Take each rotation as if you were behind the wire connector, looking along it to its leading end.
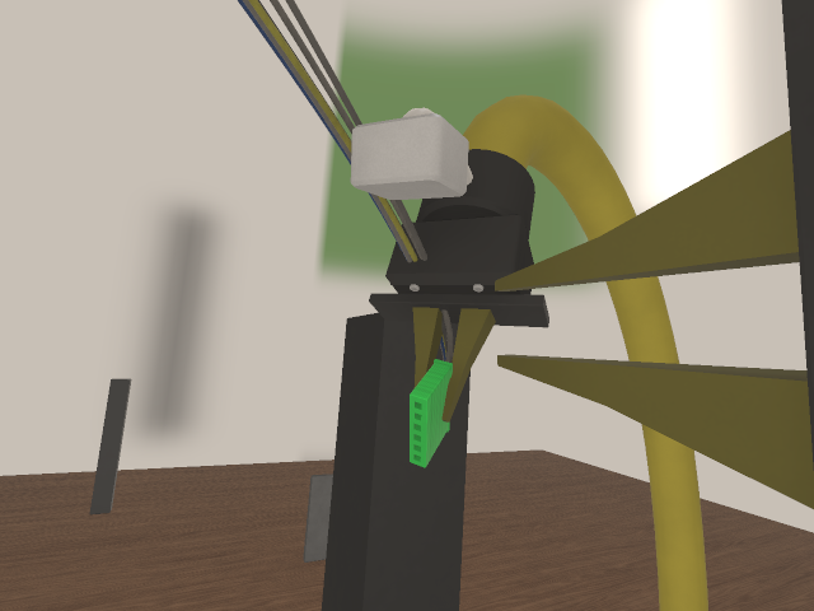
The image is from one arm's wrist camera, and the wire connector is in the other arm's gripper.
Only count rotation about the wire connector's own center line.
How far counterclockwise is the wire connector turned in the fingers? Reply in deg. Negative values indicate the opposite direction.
10
